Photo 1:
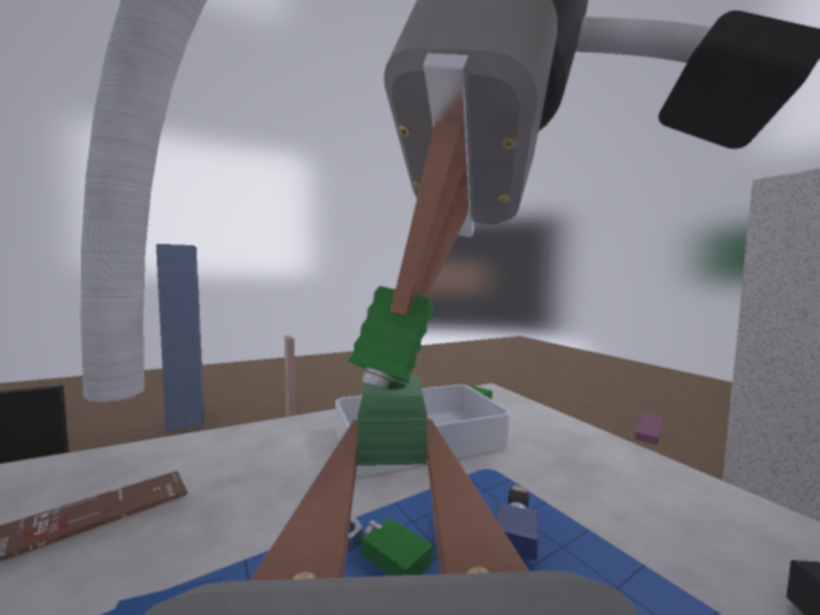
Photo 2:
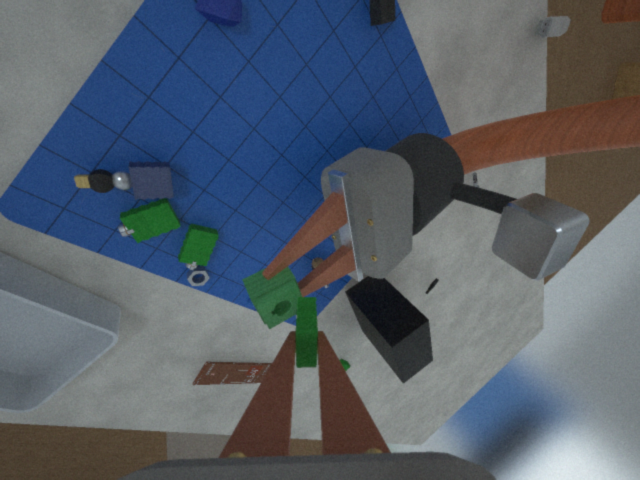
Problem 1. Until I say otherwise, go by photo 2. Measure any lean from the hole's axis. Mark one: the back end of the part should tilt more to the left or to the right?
right

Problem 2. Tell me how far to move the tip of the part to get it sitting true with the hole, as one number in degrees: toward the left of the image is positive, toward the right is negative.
18°

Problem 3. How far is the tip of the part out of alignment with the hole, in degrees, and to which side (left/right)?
18 degrees, right

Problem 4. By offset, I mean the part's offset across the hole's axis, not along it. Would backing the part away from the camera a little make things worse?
Yes

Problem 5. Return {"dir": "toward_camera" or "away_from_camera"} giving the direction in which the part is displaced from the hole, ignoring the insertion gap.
{"dir": "away_from_camera"}

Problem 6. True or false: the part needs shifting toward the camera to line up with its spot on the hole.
True

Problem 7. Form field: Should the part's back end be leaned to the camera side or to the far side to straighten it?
The back end should be leaned 22° to the far side.

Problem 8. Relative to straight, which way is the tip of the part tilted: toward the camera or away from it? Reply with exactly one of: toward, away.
away

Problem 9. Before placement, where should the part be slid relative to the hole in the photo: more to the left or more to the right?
It should be slid more to the left.

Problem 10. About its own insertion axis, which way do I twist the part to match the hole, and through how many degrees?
Counterclockwise, through 18 degrees.

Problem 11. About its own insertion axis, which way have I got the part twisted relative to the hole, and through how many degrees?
Clockwise, through 18 degrees.
